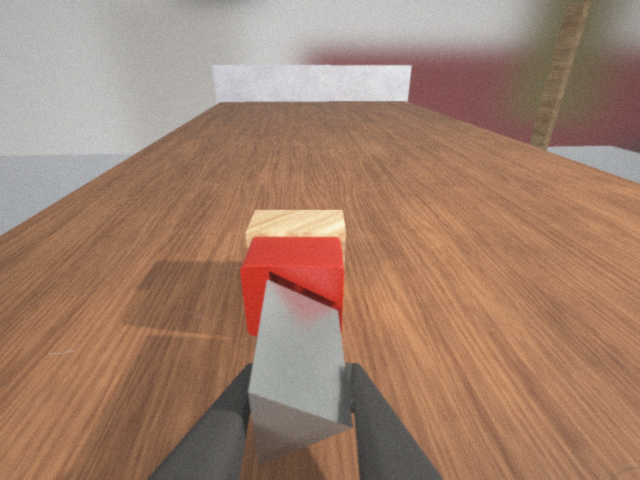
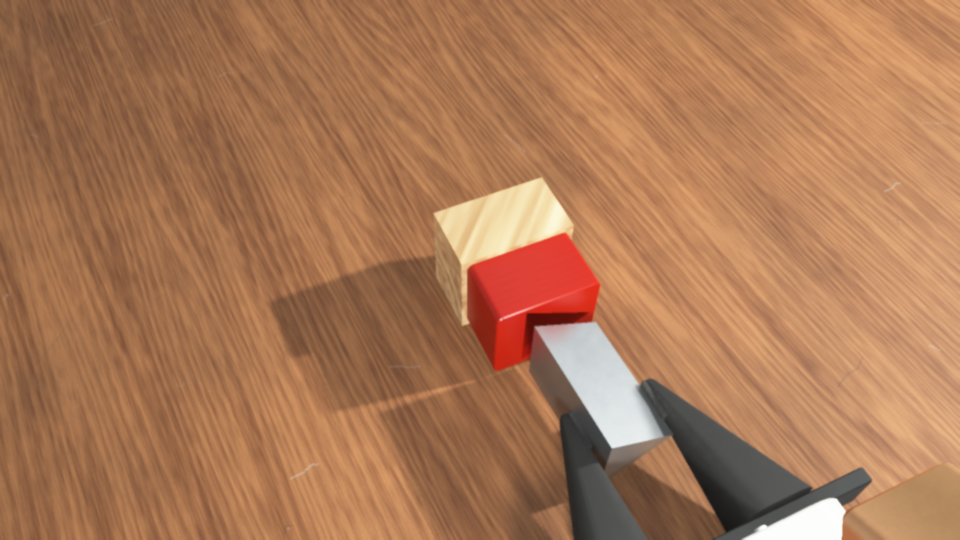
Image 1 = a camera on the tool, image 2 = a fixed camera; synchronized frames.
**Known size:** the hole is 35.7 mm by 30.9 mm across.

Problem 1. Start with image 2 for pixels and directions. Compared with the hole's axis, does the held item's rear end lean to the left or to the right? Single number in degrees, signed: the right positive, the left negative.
+2

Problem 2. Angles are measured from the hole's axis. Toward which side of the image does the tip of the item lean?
Left

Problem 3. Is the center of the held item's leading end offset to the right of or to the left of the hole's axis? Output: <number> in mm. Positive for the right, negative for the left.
0
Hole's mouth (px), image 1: [293, 303]
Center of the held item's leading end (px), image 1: [292, 311]
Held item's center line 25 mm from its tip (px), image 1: [290, 353]
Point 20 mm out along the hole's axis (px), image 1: [290, 333]
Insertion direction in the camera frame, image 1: [0.00, -0.46, 0.89]
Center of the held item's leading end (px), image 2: [553, 340]
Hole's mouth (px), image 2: [546, 328]
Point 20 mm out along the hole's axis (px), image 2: [569, 367]
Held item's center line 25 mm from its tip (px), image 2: [585, 389]
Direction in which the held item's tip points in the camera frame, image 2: [-0.45, -0.72, 0.53]
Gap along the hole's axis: 6 mm
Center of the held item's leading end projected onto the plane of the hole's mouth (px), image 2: [546, 328]
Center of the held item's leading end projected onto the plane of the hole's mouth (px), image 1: [293, 303]
